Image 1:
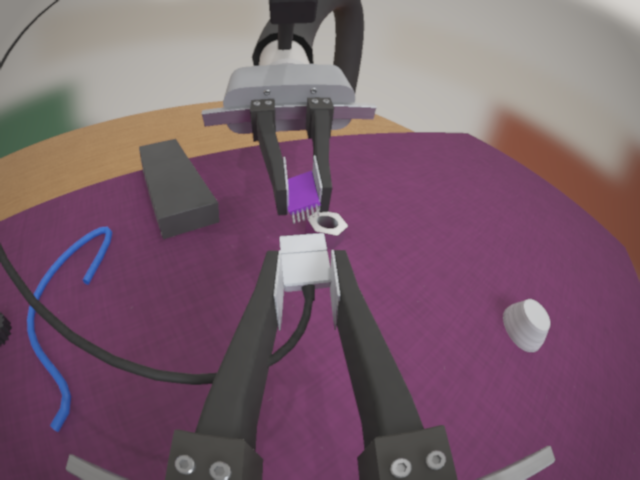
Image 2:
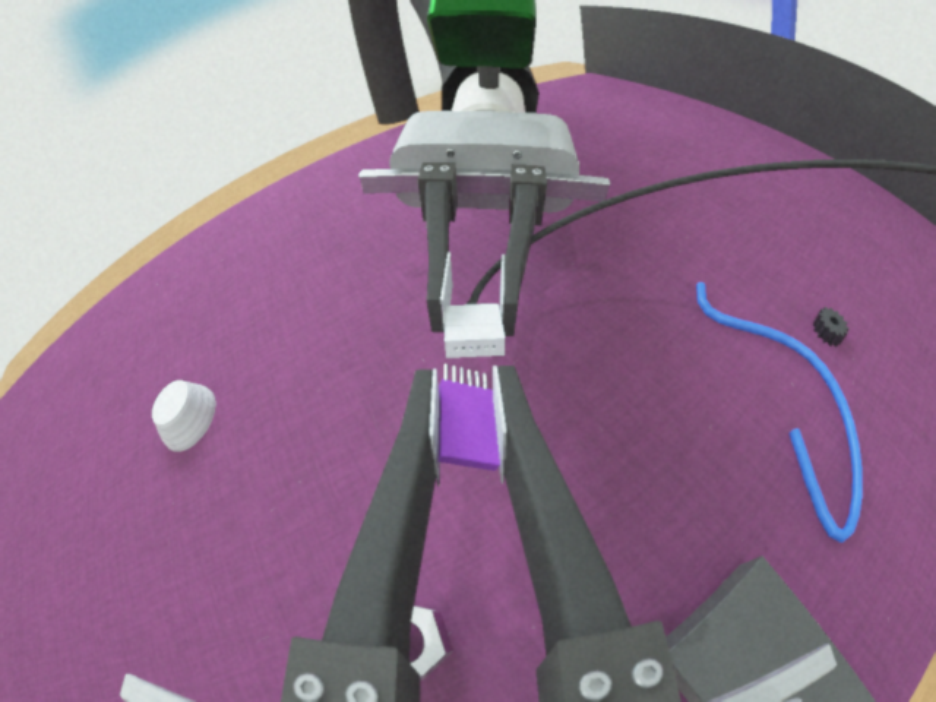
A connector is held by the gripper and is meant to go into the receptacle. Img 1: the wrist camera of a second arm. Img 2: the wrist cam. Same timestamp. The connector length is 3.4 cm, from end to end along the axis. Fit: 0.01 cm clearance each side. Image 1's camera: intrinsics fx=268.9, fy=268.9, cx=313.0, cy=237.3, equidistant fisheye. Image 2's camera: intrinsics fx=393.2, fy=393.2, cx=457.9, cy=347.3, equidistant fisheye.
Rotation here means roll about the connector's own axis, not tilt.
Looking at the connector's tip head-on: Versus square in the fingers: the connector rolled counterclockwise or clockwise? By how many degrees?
counterclockwise, 22°

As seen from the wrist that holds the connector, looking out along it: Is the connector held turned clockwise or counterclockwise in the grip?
clockwise
